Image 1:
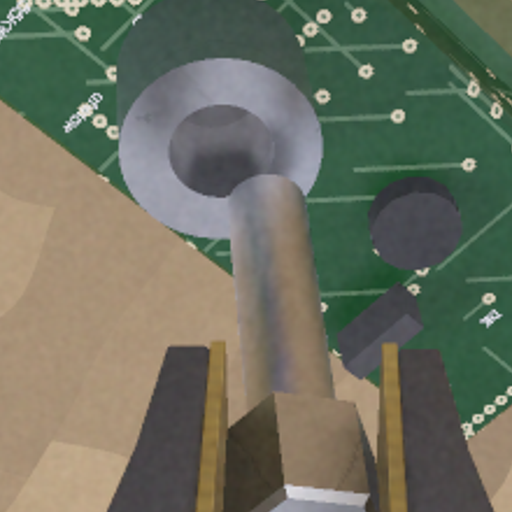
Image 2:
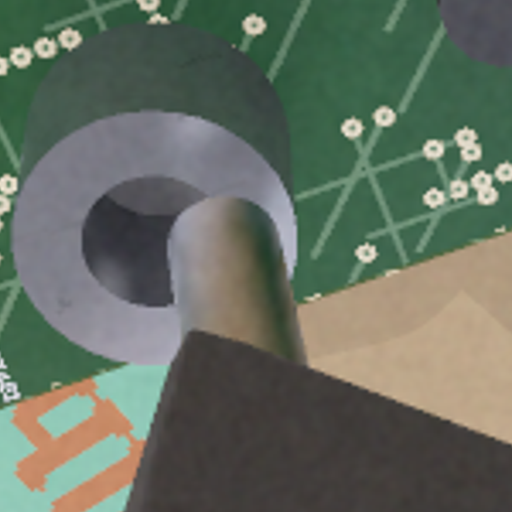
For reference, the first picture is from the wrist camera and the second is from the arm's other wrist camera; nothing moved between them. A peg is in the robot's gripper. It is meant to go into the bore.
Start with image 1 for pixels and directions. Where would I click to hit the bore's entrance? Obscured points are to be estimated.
(221, 151)
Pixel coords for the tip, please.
(266, 206)
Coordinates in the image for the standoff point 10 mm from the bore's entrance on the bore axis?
(230, 225)
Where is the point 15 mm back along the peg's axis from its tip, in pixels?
(283, 345)
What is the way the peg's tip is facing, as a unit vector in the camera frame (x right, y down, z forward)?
[-0.11, -0.71, 0.70]
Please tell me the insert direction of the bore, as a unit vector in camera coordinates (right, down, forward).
[-0.12, -0.63, 0.76]
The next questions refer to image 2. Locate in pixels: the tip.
(223, 246)
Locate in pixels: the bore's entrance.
(155, 242)
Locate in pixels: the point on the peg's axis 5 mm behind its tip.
(233, 297)
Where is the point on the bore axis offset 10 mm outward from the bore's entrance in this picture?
(152, 337)
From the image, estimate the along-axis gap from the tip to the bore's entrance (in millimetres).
3.7
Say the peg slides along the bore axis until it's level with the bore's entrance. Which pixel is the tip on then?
(223, 213)
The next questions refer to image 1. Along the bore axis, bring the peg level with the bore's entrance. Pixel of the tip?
(262, 180)
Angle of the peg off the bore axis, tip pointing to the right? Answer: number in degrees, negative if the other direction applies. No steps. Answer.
+1.2
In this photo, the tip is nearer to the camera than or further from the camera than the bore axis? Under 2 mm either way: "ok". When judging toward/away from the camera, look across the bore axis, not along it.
further
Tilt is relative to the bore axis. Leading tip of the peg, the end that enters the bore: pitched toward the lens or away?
Toward the lens
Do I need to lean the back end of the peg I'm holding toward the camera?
Yes.
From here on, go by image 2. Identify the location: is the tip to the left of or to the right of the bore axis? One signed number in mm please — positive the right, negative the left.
+3.5
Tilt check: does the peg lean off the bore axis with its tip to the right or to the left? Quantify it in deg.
5.0 deg left
